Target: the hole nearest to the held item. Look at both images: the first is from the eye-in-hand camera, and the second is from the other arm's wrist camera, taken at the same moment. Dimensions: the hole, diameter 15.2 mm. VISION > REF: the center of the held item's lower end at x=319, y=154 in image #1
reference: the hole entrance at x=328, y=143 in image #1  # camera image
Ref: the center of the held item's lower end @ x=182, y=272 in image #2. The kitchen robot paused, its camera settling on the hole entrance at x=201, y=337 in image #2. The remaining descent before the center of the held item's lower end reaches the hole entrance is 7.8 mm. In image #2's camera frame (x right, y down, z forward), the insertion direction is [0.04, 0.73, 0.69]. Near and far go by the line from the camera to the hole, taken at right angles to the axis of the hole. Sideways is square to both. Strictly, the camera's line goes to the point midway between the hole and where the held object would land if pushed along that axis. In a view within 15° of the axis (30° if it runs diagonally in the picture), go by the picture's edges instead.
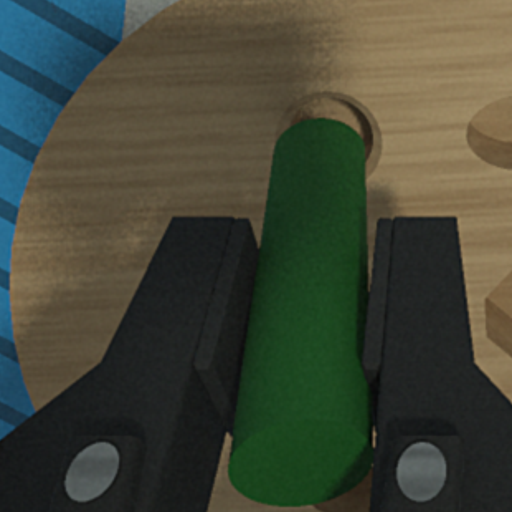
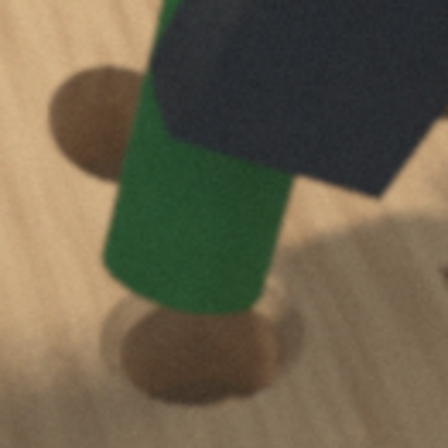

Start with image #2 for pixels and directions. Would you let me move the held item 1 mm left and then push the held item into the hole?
No. That move goes the wrong way. Tilt the held item's tail end 15° left and 11° toward the camera, pivoting on its tip. Shift the held item 1 mm right. Then guide it straight in.
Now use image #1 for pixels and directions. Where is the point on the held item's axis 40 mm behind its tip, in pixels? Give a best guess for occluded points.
x=305, y=401
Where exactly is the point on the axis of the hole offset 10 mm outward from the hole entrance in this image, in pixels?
x=316, y=169
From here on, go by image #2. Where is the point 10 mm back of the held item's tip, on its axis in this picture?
x=209, y=170
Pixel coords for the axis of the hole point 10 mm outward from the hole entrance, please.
x=198, y=250
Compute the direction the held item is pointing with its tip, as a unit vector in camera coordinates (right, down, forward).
[-0.22, 0.83, 0.52]
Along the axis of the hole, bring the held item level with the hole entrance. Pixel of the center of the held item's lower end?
x=185, y=339
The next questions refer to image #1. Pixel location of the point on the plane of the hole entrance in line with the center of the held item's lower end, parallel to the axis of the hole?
x=328, y=134
